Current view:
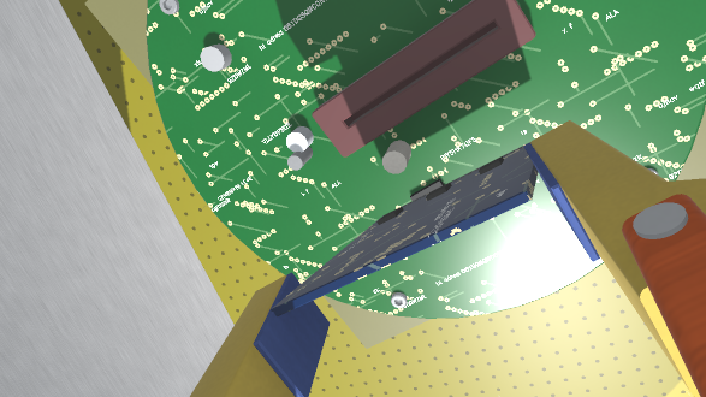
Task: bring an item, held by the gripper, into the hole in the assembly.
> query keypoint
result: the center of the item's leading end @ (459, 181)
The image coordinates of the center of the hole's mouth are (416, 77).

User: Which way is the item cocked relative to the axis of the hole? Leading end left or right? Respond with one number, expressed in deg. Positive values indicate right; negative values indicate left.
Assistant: 11
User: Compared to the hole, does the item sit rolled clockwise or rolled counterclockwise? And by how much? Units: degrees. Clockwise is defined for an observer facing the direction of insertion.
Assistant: 3 degrees clockwise
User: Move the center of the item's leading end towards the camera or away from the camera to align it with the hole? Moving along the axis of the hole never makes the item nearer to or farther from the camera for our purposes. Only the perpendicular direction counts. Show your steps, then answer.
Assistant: Leading end at (459, 181), hole at (416, 77)
Gap along the axis ≈ 7.9 mm
Pushed straight in, it lands at (460, 169)
Its miss has a component of 72.9 px away from the camera
Scale that way ≈ 3.55 px/mm
Offset = 72.9 / 3.55 = 20.5 mm
Answer: Towards
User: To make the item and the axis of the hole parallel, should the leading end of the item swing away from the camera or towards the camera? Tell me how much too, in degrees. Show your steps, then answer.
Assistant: Leading end at (459, 181)
50 mm back along its center line: (398, 248)
If it were straight, that would be at (439, 306)
The difference has a component of 37.2 px towards the camera
At about 5.07 px/mm, that's 37.2 / 5.07 = 7.3 mm
Its rear end leans asin(7.3 / 50) = 8° that way, so its leading end points away from the camera
Answer: 8 degrees towards
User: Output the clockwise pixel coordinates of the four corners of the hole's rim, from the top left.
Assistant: (343, 121), (493, 21), (498, 28), (347, 127)
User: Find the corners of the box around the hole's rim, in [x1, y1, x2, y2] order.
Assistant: [343, 21, 498, 127]
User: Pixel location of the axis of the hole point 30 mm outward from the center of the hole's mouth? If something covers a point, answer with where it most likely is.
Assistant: (395, 110)
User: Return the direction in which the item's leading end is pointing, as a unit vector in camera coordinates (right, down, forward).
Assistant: [0.29, -0.14, 0.95]
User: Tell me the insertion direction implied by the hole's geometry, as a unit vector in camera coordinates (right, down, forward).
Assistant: [0.16, -0.34, 0.93]
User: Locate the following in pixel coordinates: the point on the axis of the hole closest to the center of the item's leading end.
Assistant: (411, 84)
